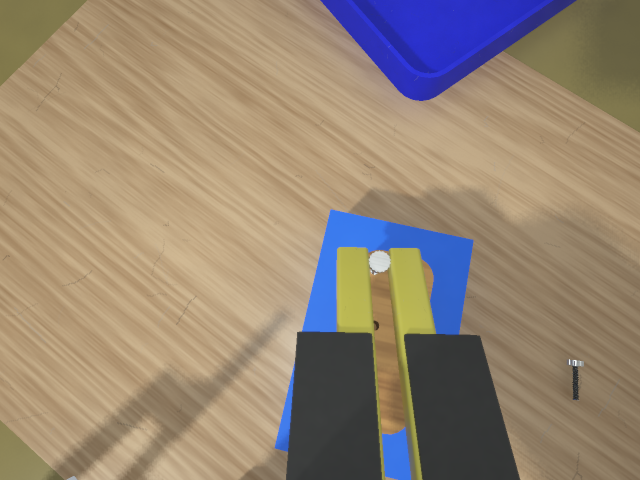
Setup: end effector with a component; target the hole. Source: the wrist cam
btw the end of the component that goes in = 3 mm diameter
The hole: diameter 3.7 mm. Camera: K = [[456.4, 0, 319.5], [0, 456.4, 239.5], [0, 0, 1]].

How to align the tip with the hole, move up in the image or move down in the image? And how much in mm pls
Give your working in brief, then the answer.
Tip at (374, 270), hole at (374, 325)
Gap along the axis ≈ 8.4 mm
Pushed straight in, it lands at (372, 274)
Its miss has a component of 51.1 px up in the image
Scale that way ≈ 2.67 px/mm
Offset = 51.1 / 2.67 = 19.1 mm
=> Down, 19.1 mm

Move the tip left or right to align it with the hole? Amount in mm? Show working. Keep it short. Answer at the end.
Tip at (374, 270), hole at (374, 325)
Gap along the axis ≈ 8.4 mm
Pushed straight in, it lands at (372, 274)
Its miss has a component of 0.5 px left
Scale that way ≈ 2.67 px/mm
Offset = 0.5 / 2.67 = 0.2 mm
=> Right, 0.2 mm

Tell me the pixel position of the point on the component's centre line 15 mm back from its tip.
(378, 262)

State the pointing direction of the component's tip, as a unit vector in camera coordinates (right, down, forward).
[0.02, 0.24, 0.97]

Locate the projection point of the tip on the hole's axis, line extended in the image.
(376, 324)
